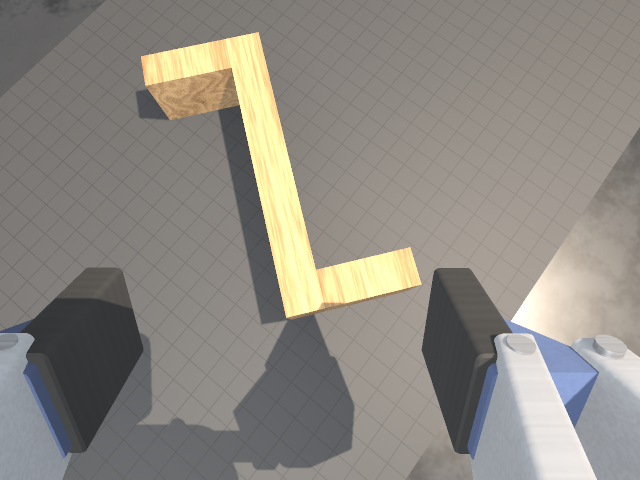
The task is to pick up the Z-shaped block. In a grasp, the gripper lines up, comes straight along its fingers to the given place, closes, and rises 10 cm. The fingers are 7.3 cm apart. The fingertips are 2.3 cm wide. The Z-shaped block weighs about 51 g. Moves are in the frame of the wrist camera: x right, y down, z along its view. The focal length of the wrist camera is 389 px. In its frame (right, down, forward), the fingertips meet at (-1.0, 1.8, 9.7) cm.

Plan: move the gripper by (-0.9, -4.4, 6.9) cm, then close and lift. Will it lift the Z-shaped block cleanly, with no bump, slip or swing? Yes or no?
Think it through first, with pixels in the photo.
Open fingertips: (190, 179) and (360, 179)
Their height above the table: 2.0 cm
Way in: clear.
The fingers overlap it by 2.0 cm from their tips.
Width at the pads: 2.1 cm
Once gripped, the pads press on it head-on.
Weight: about 51 g
Center of mass: (275, 175)
The pads can hold that.
Answer: Yes

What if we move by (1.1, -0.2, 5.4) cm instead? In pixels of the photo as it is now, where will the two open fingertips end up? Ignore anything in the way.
(228, 280) and (417, 281)

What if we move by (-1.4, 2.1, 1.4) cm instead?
(107, 375) and (363, 375)

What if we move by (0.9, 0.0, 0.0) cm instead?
(172, 311) and (464, 312)

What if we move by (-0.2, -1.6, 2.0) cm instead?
(160, 245) and (403, 245)

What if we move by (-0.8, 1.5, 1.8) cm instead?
(137, 351) and (383, 351)

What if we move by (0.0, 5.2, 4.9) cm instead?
(197, 425) and (390, 426)

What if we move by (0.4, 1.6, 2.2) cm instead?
(182, 350) and (420, 350)

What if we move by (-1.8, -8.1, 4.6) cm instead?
(146, 69) and (344, 69)
